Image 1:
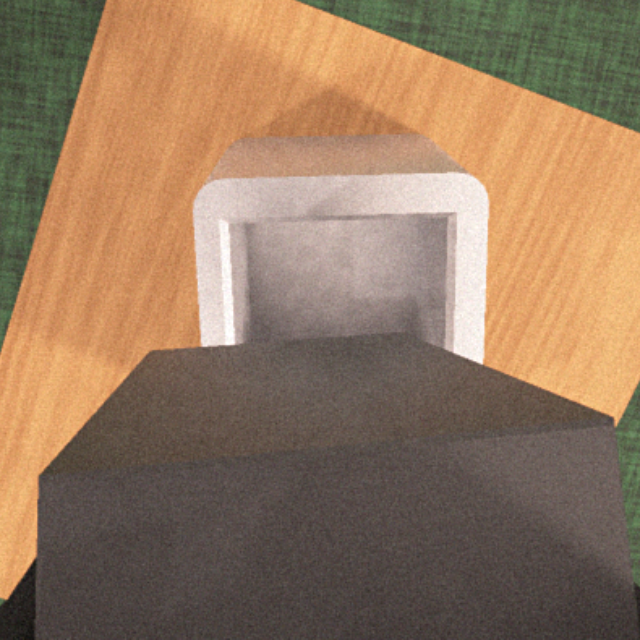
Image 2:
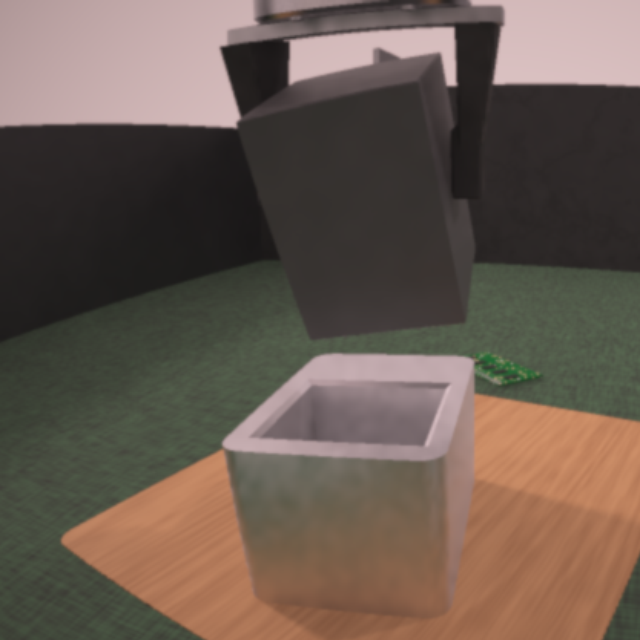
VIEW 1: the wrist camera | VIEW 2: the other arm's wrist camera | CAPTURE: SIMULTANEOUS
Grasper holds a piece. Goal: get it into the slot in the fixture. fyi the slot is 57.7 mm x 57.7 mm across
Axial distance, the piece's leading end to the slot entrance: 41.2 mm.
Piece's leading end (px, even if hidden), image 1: (285, 474)
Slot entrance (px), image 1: (340, 325)
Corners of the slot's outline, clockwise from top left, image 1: (227, 225), (449, 219), (445, 417), (237, 425)
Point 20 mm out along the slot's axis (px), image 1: (345, 364)
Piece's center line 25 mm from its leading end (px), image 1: (298, 523)
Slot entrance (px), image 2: (358, 407)
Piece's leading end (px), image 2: (398, 290)
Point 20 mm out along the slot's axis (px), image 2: (355, 355)
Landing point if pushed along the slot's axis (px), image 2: (402, 397)
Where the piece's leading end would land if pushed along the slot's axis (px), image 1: (289, 368)
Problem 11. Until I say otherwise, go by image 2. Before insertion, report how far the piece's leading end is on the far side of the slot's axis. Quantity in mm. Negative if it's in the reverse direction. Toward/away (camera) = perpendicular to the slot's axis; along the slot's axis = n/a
8.3
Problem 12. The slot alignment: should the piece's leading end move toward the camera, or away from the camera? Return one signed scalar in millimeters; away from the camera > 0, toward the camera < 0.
-8.3
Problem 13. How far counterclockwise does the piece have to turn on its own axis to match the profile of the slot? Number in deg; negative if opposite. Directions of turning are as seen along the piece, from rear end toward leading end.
0.0
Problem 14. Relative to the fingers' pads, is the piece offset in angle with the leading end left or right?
Right
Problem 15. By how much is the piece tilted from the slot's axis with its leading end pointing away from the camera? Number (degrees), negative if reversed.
18.5
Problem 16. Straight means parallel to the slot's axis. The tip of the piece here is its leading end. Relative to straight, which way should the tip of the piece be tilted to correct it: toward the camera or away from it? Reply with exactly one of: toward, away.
toward
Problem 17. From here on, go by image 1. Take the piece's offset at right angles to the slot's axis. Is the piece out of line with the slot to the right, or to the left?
left
